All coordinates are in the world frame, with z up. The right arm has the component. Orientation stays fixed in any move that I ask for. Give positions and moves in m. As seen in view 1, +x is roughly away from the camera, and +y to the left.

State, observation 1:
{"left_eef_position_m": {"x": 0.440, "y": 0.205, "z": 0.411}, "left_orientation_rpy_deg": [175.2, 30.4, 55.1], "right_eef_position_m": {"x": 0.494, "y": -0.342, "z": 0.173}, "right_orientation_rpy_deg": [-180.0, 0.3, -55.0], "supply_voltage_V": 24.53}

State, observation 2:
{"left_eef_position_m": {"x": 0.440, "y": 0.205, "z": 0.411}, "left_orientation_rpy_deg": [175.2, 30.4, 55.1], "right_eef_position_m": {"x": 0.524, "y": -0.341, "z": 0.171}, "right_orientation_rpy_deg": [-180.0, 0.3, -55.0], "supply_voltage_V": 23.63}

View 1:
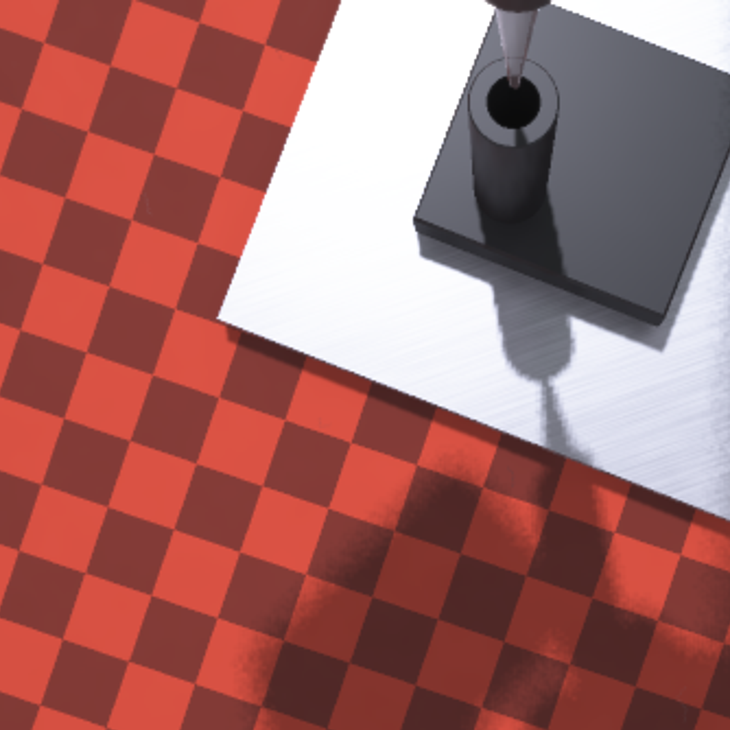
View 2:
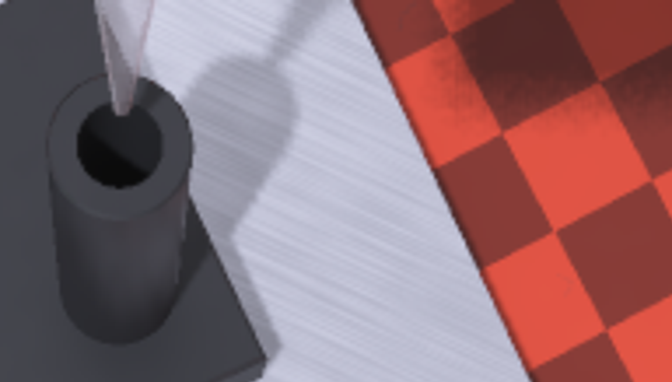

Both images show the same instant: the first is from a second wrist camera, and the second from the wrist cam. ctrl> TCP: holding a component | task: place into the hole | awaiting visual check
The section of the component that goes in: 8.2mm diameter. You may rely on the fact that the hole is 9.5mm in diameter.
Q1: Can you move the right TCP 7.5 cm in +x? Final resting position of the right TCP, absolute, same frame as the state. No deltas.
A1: {"x": 0.599, "y": -0.341, "z": 0.171}
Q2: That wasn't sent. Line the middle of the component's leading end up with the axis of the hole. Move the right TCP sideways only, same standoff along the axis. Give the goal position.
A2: {"x": 0.524, "y": -0.341, "z": 0.171}
